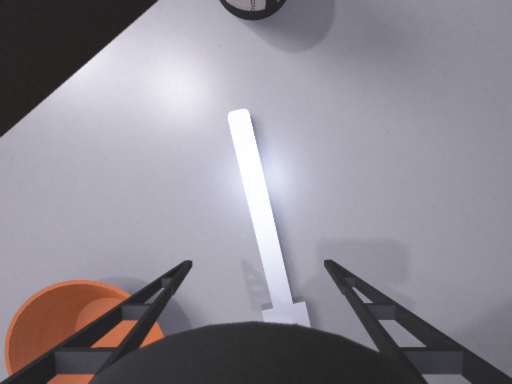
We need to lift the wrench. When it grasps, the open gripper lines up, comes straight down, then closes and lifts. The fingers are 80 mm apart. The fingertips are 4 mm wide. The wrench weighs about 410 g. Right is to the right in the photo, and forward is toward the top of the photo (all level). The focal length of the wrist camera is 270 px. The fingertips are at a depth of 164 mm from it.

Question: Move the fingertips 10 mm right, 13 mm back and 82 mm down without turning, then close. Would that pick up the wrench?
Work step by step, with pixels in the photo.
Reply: Open fingertips: (226, 244) and (313, 243)
Their height above the table: 8 mm
Way in: clear.
The fingers overlap it by 3 mm from their tips.
Width at the pads: 19 mm
Once gripped, the pads press on it about 10° from head-on.
Weight: about 410 g
Center of mass: (268, 243), 1 mm horizontally from the middle of where it's gripped
The pads can hold that.
Answer: Yes
